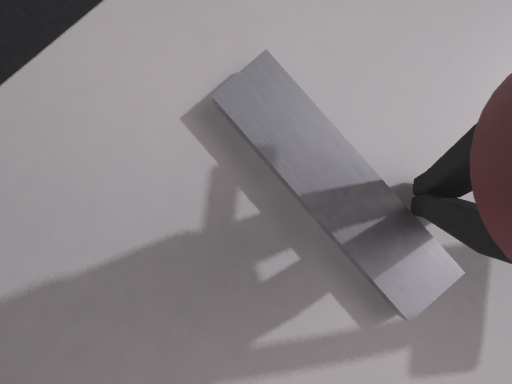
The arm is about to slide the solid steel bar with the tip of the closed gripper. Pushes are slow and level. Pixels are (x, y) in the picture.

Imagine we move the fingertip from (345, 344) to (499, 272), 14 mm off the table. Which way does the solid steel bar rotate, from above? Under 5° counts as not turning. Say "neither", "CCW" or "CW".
CCW
